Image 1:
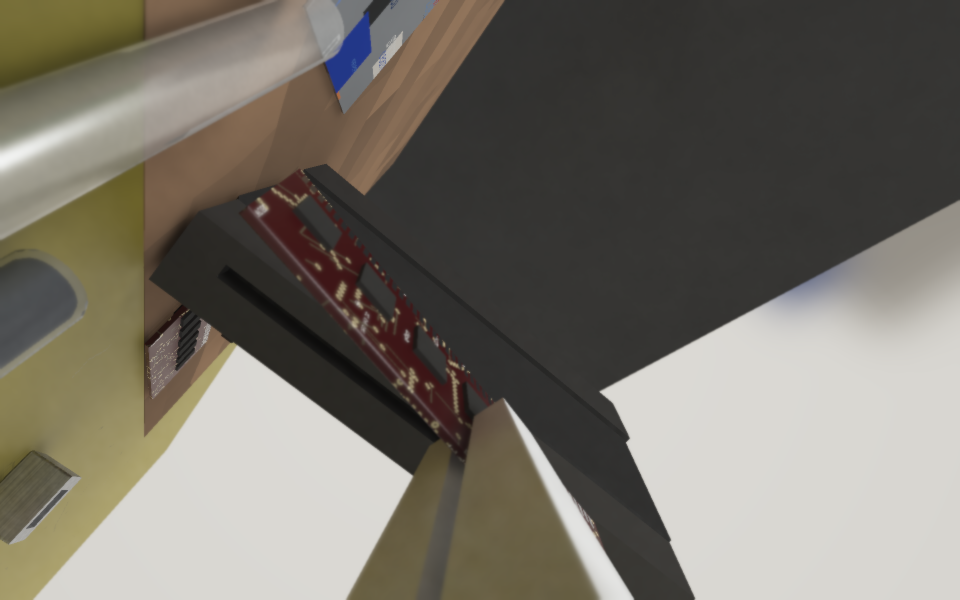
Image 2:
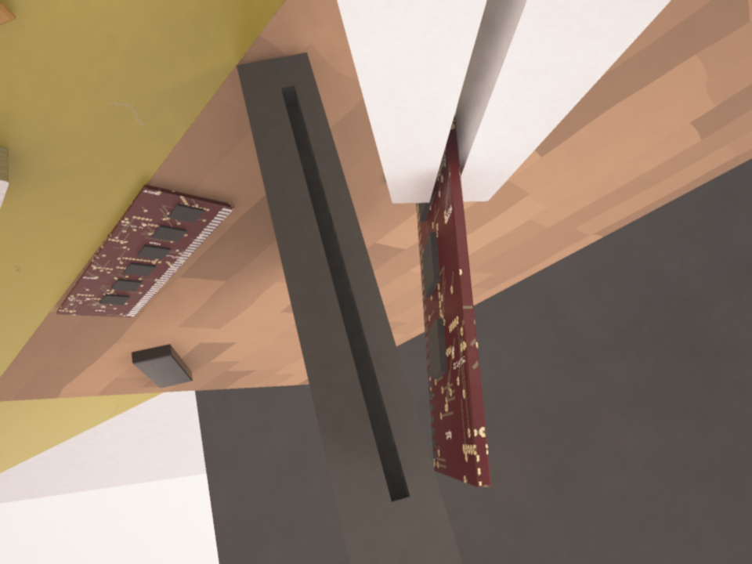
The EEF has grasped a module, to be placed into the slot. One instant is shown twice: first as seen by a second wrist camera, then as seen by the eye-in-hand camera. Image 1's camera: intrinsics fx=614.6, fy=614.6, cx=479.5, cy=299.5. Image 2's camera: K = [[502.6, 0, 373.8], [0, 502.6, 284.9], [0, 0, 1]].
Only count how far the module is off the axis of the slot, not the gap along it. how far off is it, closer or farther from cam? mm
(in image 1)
closer, 15.9 mm
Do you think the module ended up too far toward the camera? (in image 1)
Yes
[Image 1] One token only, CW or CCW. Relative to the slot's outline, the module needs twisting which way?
CCW
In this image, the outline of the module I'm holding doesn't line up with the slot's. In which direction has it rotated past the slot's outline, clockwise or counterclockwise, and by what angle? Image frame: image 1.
Clockwise, 13°.
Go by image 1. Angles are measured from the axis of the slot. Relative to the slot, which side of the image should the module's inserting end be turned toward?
Right
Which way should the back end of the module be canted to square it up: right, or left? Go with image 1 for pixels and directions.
It should be canted left.
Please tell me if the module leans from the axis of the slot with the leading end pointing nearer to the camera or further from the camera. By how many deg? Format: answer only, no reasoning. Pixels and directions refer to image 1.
nearer, 4 degrees
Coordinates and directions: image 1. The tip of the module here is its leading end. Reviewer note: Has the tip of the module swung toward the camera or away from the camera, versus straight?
The tip has swung 4° toward the camera.
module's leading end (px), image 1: (462, 370)
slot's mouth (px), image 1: (410, 415)
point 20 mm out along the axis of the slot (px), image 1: (398, 464)
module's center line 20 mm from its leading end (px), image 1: (468, 424)
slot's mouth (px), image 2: (334, 257)
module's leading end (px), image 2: (420, 216)
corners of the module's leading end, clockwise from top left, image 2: (404, 33), (411, 33), (442, 455), (433, 455)
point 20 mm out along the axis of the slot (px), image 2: (329, 207)
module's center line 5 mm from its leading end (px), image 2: (423, 205)
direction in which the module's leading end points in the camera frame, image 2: [-0.04, 0.29, 0.95]
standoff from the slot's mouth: 8.7 mm
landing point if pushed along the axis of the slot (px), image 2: (416, 237)
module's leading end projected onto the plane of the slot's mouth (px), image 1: (463, 354)
